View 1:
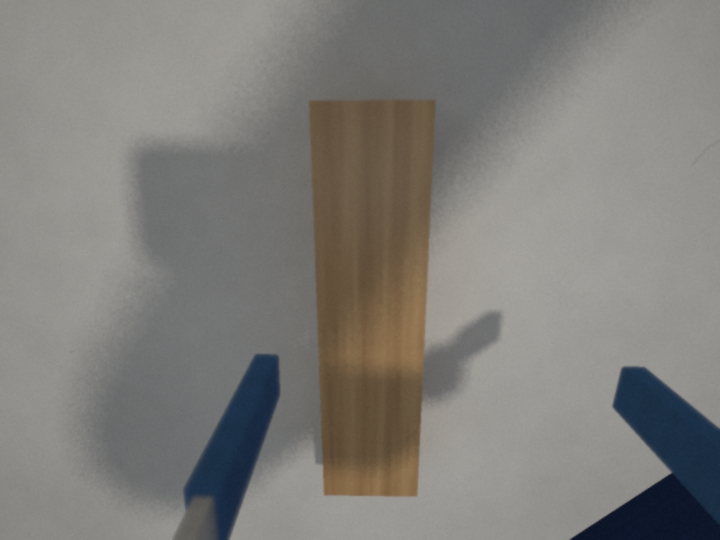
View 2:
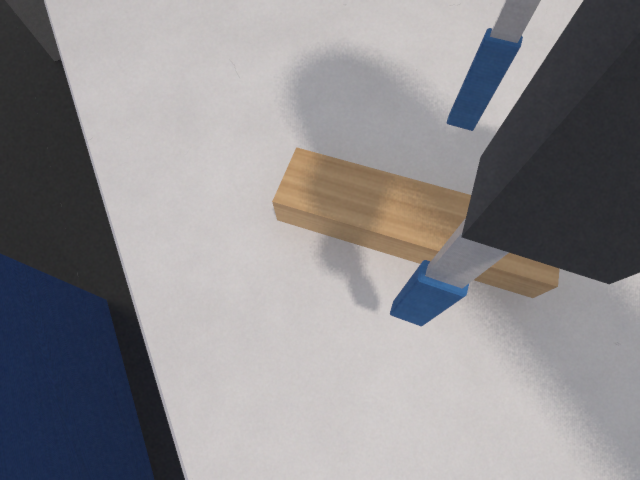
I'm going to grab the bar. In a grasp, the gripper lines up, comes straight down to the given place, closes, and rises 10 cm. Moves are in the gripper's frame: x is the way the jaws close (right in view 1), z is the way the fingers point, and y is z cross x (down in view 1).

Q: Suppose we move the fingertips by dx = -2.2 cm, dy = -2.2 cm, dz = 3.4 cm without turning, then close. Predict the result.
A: The fingers miss it, and close on air.
